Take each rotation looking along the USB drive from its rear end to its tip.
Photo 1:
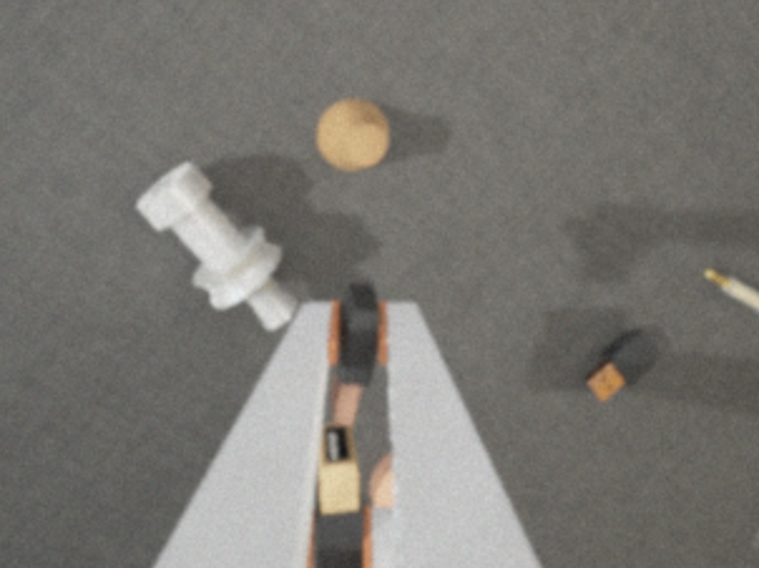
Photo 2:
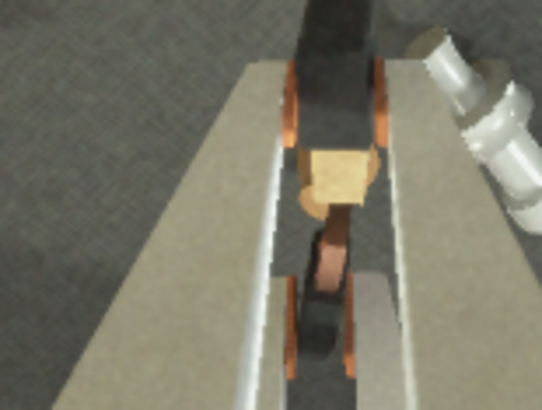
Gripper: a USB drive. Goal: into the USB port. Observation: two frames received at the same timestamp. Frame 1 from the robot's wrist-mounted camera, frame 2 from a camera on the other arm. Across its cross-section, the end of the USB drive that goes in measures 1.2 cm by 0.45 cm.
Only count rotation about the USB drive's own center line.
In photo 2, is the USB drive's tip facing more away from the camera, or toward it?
Toward
